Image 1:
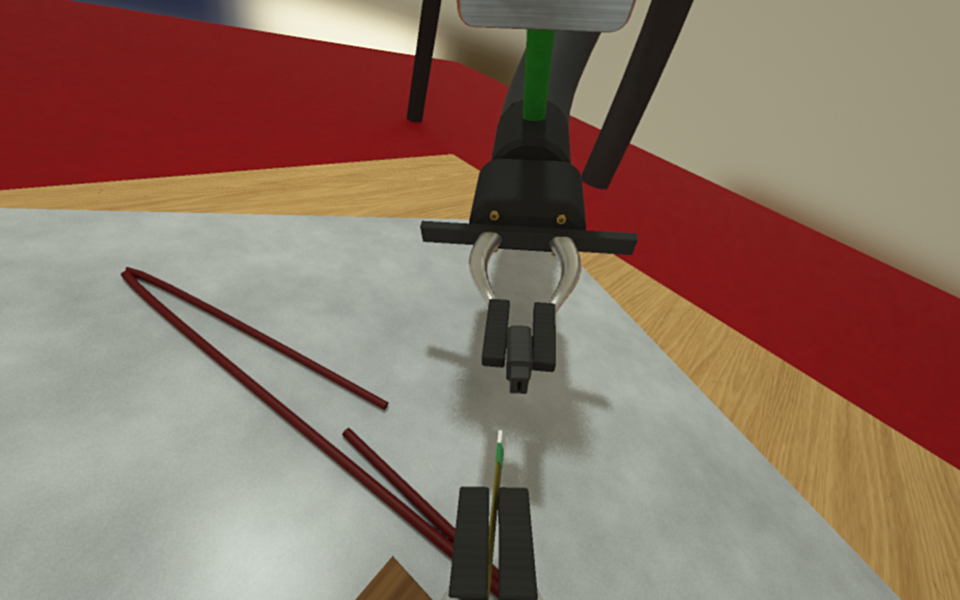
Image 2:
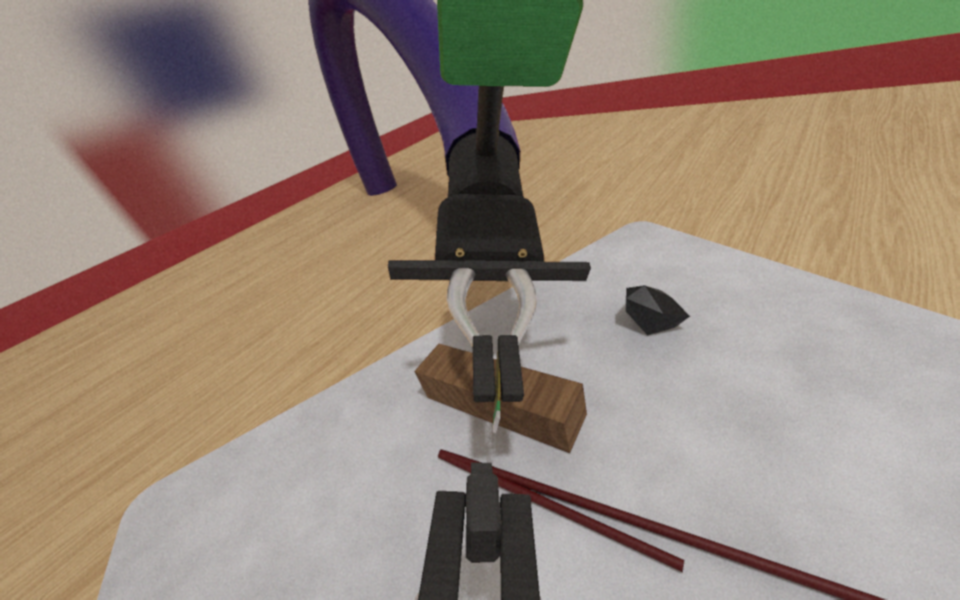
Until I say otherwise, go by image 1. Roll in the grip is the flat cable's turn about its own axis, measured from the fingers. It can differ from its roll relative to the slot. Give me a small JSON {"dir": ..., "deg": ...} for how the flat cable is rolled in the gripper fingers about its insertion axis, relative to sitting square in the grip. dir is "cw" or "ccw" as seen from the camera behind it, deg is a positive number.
{"dir": "ccw", "deg": 10}
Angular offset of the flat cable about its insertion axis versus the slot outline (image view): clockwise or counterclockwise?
counterclockwise
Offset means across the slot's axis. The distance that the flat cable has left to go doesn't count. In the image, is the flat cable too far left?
Yes
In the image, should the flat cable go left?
No
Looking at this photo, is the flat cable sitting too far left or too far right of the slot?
It's sitting too far left.
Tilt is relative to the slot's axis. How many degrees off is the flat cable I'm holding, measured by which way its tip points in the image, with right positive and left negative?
5°
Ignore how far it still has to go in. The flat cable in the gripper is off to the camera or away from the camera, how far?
To the camera, 4.1 mm.
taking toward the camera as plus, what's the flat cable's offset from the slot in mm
+4.1 mm
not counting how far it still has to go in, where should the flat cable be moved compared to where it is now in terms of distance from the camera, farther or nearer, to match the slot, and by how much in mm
farther, 4.1 mm
